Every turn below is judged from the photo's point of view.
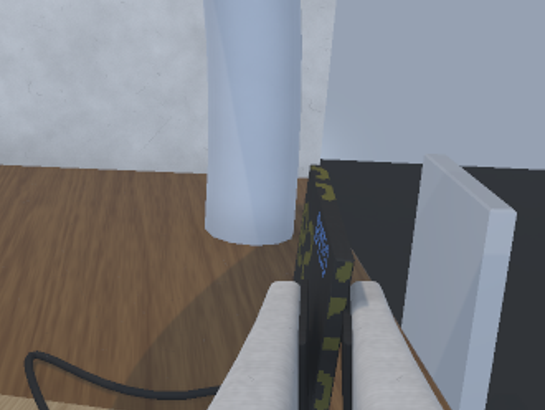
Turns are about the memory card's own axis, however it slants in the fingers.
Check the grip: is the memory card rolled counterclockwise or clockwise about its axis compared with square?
clockwise
